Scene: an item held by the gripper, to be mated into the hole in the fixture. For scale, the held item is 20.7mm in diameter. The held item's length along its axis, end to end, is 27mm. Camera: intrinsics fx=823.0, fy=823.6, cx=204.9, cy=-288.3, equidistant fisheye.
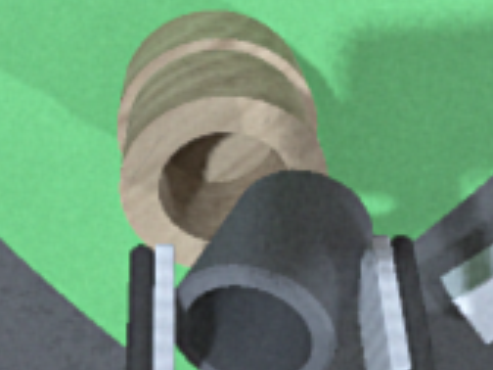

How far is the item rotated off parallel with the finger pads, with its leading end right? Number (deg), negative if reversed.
21.6
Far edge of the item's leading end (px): (311, 285)
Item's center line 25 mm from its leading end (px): (251, 327)
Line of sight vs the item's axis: 33.7°
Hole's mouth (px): (224, 189)
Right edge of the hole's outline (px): (289, 176)
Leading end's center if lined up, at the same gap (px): (229, 234)
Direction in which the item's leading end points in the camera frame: [0.34, 0.07, 0.94]
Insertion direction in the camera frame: [-0.03, 0.08, 1.00]

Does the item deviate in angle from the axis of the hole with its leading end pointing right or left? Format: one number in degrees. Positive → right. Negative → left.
21.3

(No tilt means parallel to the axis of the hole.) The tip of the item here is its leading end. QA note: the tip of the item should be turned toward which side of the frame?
Left
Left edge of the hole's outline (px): (159, 199)
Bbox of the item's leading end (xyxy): [233, 169, 373, 285]
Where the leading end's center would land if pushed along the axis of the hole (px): (289, 185)
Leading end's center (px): (302, 230)
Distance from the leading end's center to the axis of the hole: 10.4 mm
